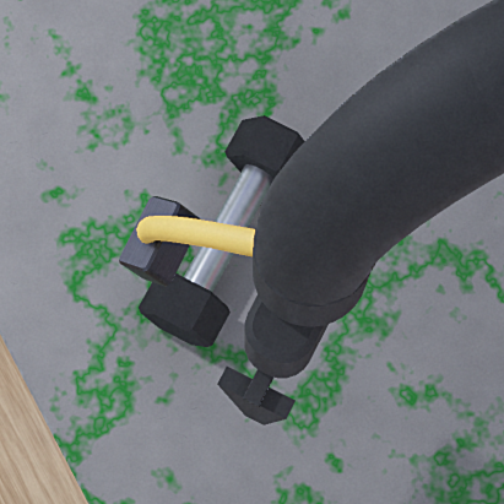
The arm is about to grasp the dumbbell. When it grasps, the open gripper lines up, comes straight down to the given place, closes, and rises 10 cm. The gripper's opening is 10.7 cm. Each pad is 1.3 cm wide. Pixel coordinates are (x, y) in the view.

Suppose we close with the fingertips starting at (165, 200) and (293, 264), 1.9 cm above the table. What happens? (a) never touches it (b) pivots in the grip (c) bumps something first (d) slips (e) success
e
